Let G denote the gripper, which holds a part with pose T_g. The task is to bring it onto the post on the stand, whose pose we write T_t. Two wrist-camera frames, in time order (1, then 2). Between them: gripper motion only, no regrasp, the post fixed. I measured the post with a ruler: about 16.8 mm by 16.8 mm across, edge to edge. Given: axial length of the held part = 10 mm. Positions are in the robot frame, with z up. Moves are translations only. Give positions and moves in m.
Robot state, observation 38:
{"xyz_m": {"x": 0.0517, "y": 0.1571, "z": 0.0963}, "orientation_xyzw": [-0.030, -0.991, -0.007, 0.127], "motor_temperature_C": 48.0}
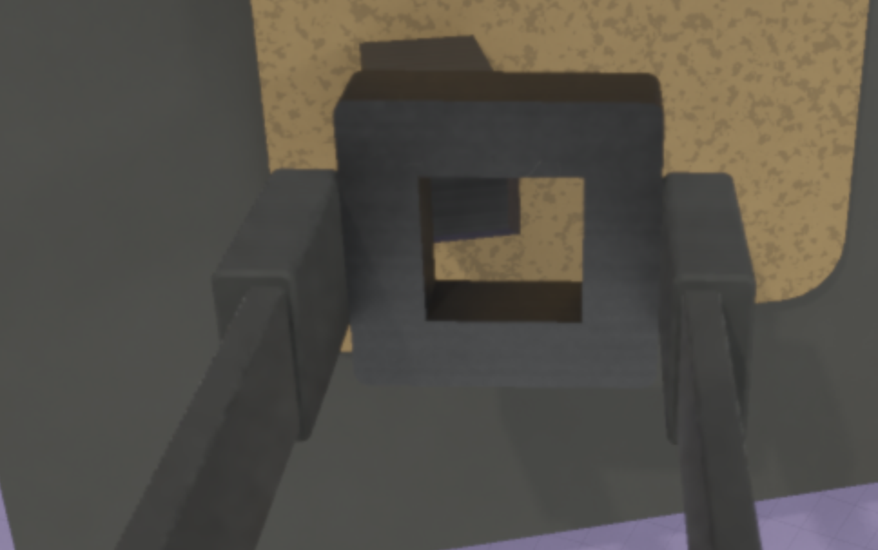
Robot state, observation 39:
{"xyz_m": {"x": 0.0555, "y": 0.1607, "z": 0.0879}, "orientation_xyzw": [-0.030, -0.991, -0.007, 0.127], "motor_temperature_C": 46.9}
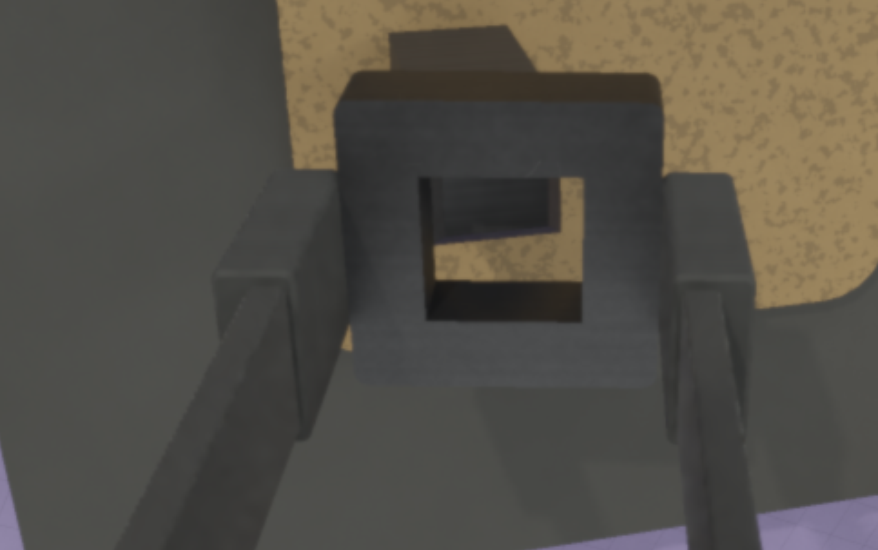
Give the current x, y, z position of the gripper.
{"x": 0.0555, "y": 0.1607, "z": 0.0879}
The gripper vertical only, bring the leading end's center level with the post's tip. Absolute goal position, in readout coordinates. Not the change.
{"x": 0.0555, "y": 0.1607, "z": 0.0822}
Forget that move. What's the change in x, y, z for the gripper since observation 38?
{"x": 0.0038, "y": 0.0036, "z": -0.0084}
